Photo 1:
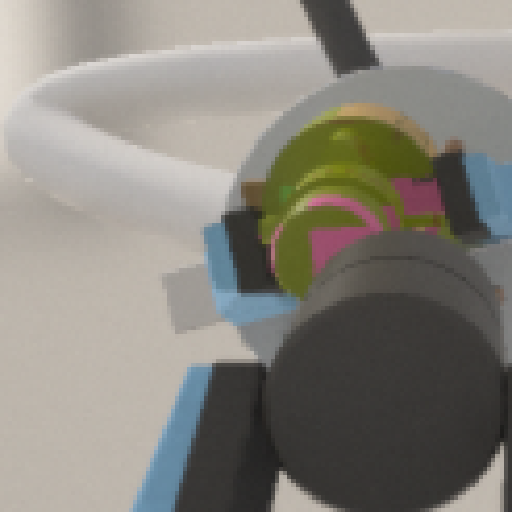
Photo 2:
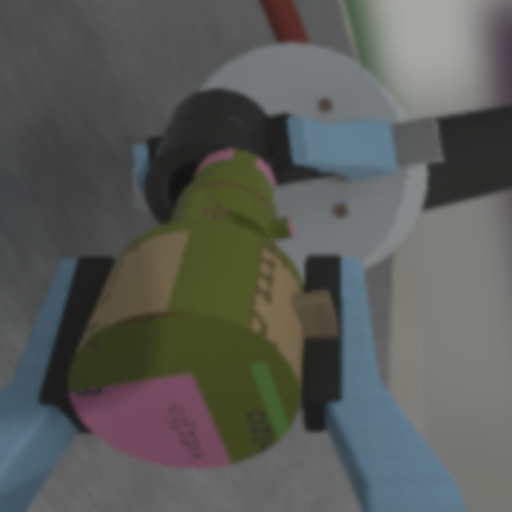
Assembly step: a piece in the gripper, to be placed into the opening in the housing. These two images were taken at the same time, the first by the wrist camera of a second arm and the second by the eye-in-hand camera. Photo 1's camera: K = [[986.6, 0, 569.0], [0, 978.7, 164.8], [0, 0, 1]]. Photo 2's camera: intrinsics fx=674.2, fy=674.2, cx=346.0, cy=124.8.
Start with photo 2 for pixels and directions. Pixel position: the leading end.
(235, 181)
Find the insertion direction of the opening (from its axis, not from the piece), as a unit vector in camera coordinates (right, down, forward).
[-0.02, -0.48, 0.88]
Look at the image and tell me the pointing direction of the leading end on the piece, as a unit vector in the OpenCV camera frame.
[-0.02, -0.48, 0.88]
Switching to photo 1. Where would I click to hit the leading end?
(327, 256)
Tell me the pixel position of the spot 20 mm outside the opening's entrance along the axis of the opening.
(410, 281)
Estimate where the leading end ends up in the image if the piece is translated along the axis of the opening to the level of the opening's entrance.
(318, 276)
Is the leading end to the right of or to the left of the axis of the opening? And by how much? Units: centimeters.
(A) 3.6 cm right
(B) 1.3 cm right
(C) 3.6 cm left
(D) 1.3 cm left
D
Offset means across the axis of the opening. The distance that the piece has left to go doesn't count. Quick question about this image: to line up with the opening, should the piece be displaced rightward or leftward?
It should be displaced rightward.
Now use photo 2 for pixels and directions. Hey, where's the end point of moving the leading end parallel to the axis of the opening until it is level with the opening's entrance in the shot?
(240, 157)
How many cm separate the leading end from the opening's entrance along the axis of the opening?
1.0 cm
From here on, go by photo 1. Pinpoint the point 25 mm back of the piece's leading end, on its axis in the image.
(347, 216)
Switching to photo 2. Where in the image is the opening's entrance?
(204, 194)
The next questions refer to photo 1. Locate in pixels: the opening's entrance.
(402, 324)
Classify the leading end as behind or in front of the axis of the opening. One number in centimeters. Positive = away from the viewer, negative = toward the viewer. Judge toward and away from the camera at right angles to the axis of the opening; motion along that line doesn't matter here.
-0.3
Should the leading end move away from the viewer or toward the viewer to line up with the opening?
Away
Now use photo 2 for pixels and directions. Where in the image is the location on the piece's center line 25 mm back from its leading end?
(217, 260)
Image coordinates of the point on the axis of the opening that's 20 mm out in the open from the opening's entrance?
(187, 251)
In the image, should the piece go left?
Yes
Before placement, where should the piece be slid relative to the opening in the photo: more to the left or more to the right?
It should be slid more to the left.
